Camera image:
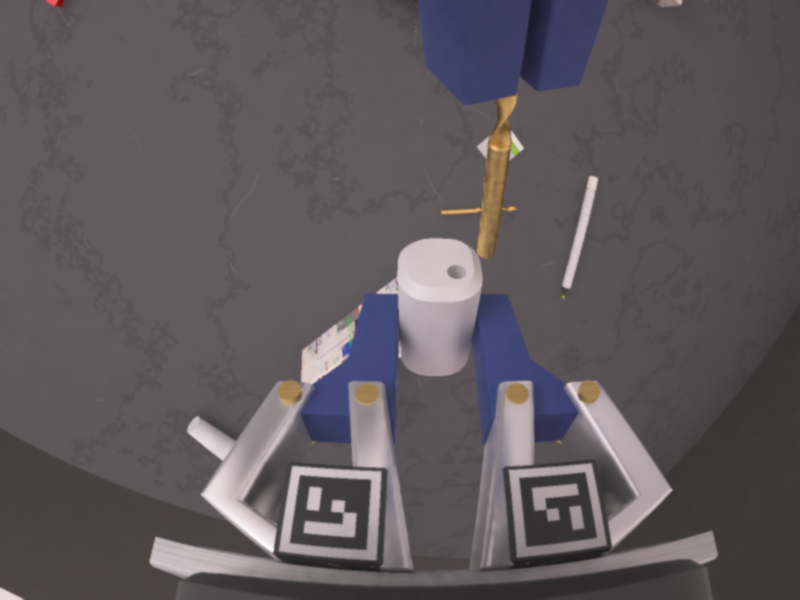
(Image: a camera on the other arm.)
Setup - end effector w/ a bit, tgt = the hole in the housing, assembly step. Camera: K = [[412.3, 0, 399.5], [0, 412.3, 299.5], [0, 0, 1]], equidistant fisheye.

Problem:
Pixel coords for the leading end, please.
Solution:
(485, 252)
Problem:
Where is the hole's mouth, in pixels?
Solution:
(456, 271)
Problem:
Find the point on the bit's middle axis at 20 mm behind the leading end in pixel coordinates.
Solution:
(495, 182)
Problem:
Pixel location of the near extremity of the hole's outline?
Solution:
(455, 278)
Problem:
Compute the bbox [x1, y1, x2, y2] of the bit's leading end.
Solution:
[476, 245, 494, 259]
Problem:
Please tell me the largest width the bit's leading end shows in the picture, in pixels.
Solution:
18 px
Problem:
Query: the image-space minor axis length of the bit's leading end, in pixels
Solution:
14 px
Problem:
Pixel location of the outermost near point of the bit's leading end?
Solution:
(485, 259)
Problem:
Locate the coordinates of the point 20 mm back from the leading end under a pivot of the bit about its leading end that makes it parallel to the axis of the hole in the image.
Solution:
(498, 173)
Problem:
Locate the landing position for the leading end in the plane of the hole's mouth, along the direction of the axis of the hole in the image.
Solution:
(485, 256)
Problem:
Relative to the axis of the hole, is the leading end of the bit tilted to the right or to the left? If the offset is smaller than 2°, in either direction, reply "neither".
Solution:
neither
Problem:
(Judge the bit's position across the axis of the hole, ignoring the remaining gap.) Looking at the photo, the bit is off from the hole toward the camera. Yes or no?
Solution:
No
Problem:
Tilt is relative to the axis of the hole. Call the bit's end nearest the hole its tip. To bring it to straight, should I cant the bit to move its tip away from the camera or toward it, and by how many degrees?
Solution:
Tip toward the camera, 9°
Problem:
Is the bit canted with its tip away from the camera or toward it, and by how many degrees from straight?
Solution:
Tip away from the camera, 9°
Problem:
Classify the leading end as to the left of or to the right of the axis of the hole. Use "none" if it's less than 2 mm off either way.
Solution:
Right
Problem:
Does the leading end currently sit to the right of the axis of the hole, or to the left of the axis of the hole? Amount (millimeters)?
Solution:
Right, 5.6 mm
